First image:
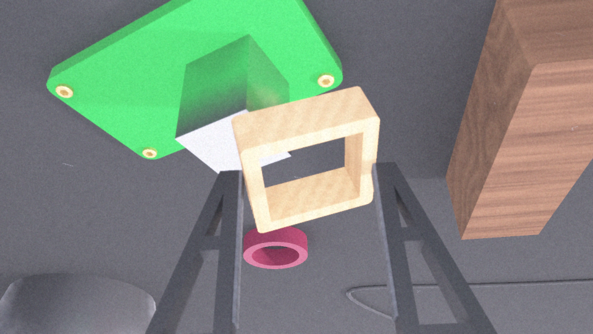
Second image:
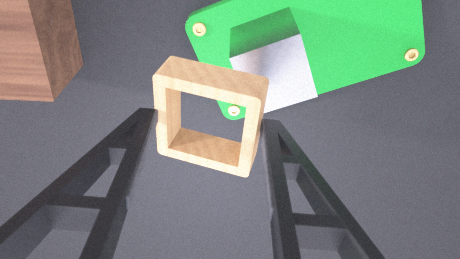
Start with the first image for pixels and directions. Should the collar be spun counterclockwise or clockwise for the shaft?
Counterclockwise
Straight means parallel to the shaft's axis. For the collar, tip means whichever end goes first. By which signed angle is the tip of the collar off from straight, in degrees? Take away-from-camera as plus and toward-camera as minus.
+8.3°
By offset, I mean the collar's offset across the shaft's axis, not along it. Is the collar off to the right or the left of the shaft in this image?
The right
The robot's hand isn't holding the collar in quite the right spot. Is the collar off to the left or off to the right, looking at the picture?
It's off to the right.
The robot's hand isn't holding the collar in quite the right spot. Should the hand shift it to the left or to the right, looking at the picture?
It should shift it to the left.
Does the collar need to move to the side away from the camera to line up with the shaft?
Yes
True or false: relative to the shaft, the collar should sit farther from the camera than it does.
True
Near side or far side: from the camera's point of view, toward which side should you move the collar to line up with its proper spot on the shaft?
Far side
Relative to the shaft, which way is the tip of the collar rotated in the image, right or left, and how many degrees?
Left, 14.1 degrees
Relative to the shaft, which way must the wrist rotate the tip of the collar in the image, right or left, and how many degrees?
Right, 14.1 degrees
